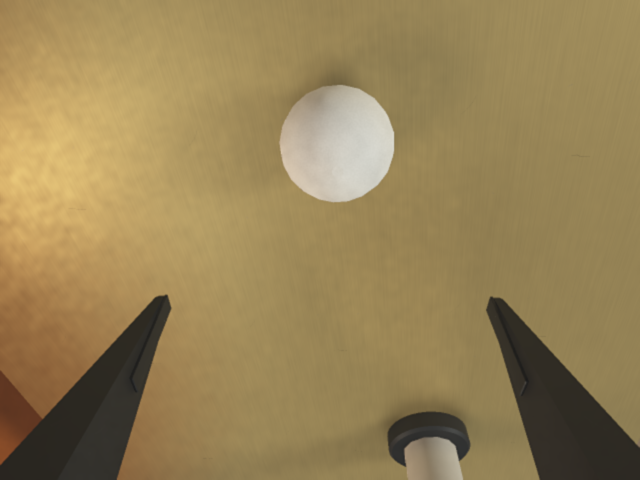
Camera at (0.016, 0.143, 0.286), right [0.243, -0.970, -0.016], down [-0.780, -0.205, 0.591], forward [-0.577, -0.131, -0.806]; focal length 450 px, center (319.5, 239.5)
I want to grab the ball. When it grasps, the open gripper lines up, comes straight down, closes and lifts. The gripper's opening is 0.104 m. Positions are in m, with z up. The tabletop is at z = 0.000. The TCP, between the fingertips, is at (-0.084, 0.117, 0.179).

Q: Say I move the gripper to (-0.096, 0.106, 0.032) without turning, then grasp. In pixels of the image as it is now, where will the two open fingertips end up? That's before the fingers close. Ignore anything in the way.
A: (256, 149) and (426, 149)

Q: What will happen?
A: It's held firmly, and lifts cleanly.
